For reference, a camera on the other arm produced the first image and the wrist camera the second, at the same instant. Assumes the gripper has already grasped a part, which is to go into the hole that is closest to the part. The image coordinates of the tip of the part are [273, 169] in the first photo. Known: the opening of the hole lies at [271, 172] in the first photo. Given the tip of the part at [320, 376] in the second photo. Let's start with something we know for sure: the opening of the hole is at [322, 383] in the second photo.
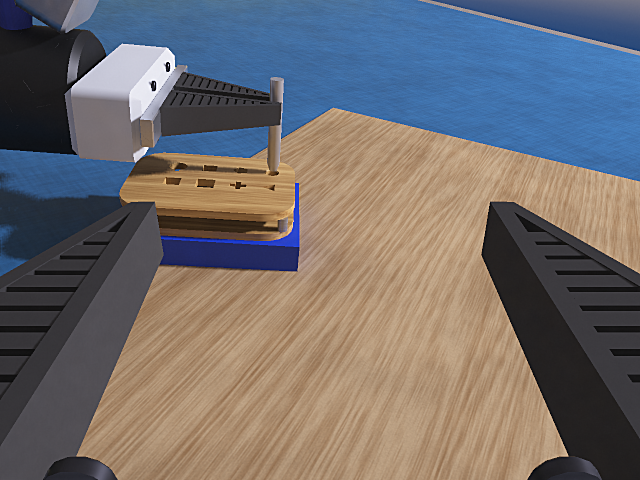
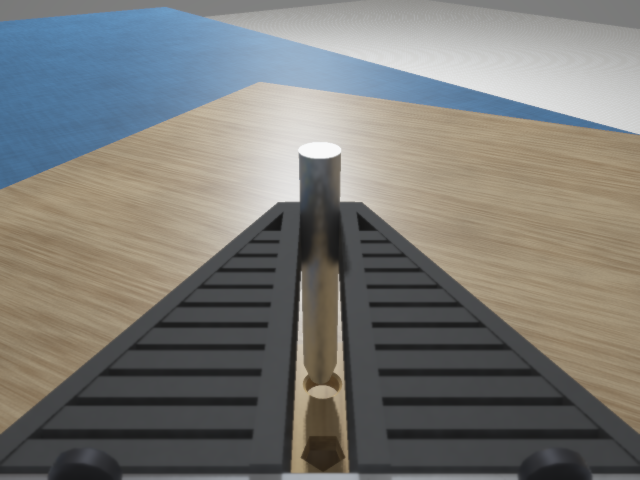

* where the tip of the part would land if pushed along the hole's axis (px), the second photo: [320, 381]
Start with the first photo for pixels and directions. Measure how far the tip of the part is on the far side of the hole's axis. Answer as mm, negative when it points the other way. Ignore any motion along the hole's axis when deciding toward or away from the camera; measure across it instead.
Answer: 0.5
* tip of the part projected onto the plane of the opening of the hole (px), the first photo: [272, 172]
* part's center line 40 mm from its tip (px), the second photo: [319, 203]
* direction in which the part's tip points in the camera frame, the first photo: [-0.09, 0.85, 0.52]
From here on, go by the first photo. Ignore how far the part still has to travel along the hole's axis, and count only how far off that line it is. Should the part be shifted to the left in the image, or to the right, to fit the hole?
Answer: It should be shifted to the left.
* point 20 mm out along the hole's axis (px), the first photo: [273, 137]
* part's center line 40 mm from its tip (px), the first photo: [276, 97]
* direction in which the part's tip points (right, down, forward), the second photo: [0.00, 0.86, 0.51]
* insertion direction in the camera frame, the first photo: [-0.09, 0.85, 0.52]
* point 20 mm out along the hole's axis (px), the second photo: [322, 306]
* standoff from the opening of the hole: 1.4 mm
